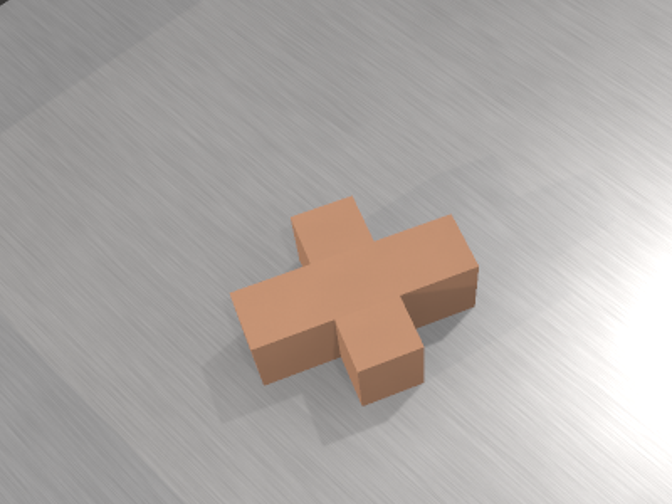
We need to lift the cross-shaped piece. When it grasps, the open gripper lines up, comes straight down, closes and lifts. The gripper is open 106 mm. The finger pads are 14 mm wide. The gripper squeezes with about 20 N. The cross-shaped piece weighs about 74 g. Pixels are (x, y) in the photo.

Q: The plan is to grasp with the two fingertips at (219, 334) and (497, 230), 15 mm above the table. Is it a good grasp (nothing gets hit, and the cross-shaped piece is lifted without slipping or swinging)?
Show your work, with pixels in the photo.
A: Way in: clear.
The fingers overlap it by 13 mm from their tips.
Width at the pads: 81 mm
Once gripped, the pads press on it head-on.
Weight: about 74 g
Center of mass: (357, 300), 9 mm horizontally from the middle of where it's gripped
The pads can hold that.
Answer: Yes
